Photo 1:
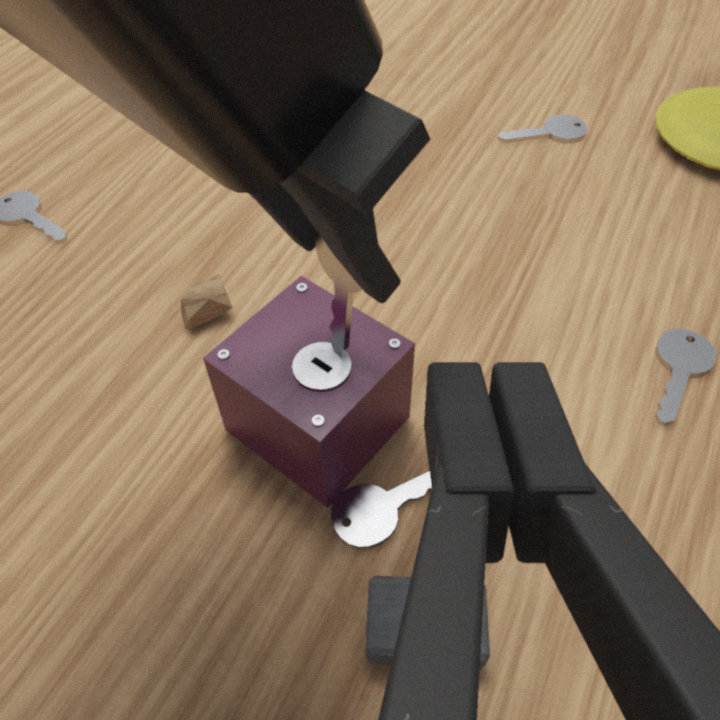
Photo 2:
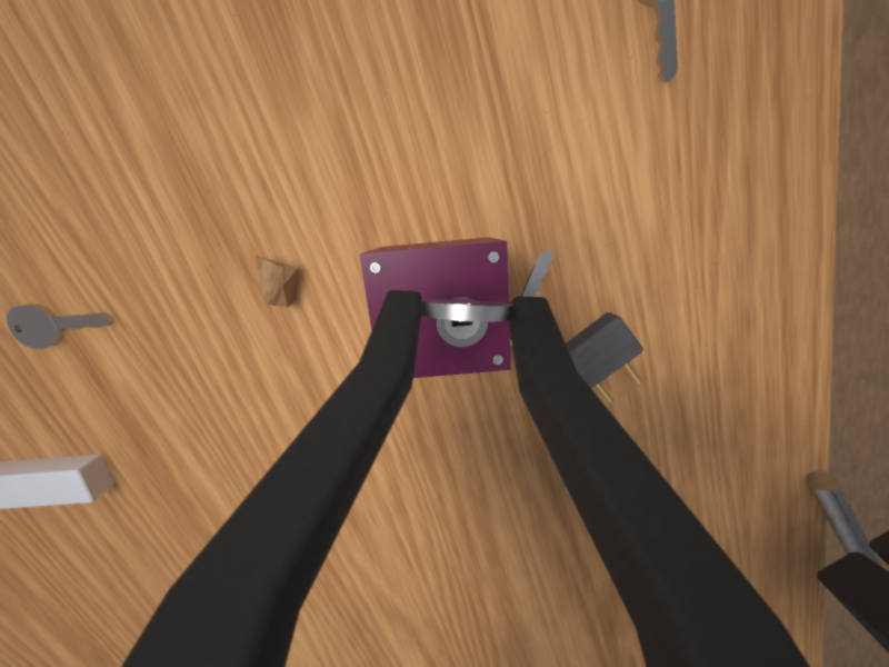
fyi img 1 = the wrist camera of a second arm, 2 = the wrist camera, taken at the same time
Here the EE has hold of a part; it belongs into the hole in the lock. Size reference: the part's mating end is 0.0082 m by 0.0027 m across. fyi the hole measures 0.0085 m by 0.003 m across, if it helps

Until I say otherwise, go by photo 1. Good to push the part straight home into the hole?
No. Swing the part's rear end 5.7° left and 7.2° towards the camera, pivoting on its tip. Roll it 7.6° counterclockwise, as seen from its rear end. Move the part 6.3 mm left and 6.4 mm towards the camera. Then push it straight in.
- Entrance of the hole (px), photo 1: [321, 365]
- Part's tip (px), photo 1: [337, 349]
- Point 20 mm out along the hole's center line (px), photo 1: [318, 328]
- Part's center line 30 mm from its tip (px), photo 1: [342, 284]
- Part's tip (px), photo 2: [460, 301]
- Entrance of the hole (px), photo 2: [462, 322]
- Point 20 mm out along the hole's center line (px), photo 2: [466, 338]
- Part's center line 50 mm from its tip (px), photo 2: [467, 311]
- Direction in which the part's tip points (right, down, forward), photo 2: [0.01, -0.15, 0.99]
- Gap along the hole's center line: 0.4 mm
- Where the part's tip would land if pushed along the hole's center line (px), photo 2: [460, 300]
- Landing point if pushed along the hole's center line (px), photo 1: [338, 349]
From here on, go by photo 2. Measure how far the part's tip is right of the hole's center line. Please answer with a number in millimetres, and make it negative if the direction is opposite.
-0.7
